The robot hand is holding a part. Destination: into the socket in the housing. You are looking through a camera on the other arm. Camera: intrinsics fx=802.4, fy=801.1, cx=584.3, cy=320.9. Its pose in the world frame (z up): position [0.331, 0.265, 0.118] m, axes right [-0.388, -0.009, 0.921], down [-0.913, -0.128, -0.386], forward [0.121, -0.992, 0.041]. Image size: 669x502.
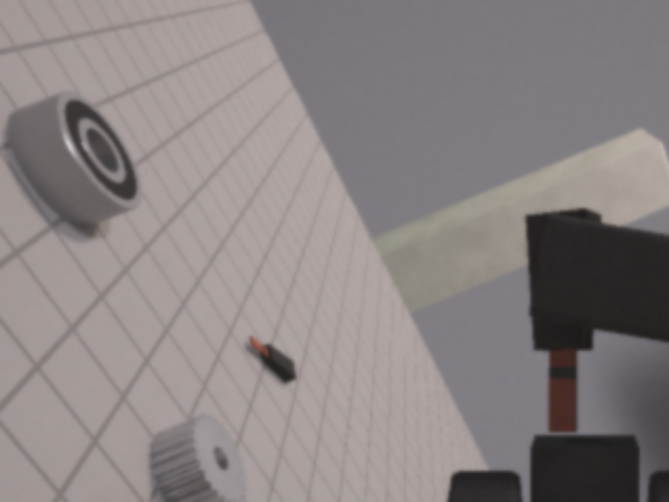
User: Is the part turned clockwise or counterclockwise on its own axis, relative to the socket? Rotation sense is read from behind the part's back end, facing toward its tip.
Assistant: Clockwise
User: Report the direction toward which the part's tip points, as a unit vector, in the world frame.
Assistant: [-0.92, -0.04, -0.39]
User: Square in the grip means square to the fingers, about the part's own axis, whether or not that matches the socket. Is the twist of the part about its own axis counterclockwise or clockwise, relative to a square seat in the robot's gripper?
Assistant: Clockwise
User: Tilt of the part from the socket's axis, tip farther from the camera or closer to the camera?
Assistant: Closer
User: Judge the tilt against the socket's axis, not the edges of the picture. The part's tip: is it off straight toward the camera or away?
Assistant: Toward, by 7°.
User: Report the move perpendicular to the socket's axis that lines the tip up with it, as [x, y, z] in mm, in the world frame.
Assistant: [-1.3, 0.0, 3.0]
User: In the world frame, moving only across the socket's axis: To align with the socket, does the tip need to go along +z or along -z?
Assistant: +z
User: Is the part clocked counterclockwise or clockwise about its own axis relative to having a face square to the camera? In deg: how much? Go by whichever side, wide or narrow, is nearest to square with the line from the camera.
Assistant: Hard to tell from this view: probably between 36° clockwise and 6° clockwise. A closer look or another angle would help.
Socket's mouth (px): (584, 441)
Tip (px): (562, 432)
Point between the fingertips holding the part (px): (542, 270)
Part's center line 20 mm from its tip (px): (563, 297)
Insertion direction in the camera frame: [0.00, 1.00, 0.03]
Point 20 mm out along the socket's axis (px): (584, 305)
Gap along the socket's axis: 1.3 mm
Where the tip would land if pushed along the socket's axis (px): (562, 441)
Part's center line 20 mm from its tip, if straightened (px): (562, 297)
